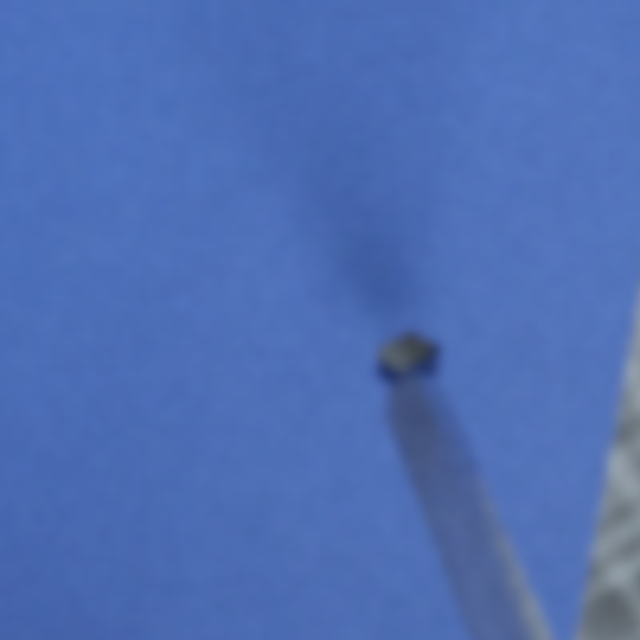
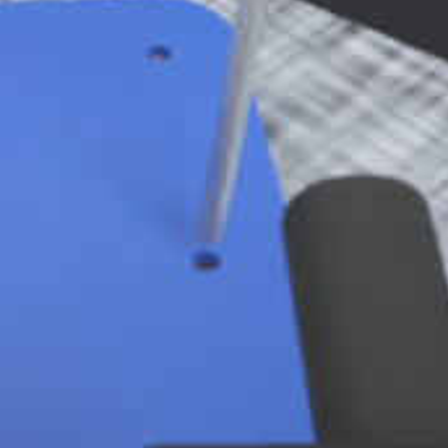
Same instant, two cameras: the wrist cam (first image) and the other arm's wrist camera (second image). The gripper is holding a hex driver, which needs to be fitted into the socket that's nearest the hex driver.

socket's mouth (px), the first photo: [408, 361]
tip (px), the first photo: [413, 399]
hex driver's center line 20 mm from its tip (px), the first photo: [472, 544]
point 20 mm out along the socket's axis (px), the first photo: [431, 543]
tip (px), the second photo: [208, 238]
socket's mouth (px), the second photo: [206, 261]
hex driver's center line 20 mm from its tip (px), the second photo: [230, 123]
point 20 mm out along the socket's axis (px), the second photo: [219, 162]
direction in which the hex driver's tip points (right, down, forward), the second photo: [-0.09, 0.84, 0.54]
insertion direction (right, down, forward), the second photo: [-0.02, 0.75, 0.66]
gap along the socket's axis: 4.7 mm
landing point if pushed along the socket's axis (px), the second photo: [205, 260]
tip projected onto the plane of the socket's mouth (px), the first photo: [407, 359]
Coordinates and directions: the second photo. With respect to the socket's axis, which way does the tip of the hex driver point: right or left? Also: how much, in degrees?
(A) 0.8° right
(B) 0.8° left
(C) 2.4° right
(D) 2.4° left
D
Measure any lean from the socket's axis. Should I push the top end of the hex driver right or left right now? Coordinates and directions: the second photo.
Left
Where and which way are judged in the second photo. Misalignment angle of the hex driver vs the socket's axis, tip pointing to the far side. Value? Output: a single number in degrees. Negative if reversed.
-9.3
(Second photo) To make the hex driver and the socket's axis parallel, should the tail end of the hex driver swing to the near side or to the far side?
near side
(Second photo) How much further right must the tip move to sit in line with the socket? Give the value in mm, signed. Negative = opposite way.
0.1
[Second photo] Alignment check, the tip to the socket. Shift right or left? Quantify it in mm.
0.1 mm right
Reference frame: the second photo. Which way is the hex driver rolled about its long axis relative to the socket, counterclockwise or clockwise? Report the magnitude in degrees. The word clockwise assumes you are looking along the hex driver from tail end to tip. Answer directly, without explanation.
0.8° clockwise
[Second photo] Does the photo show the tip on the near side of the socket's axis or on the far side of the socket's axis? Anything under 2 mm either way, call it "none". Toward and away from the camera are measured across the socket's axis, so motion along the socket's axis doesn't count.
none
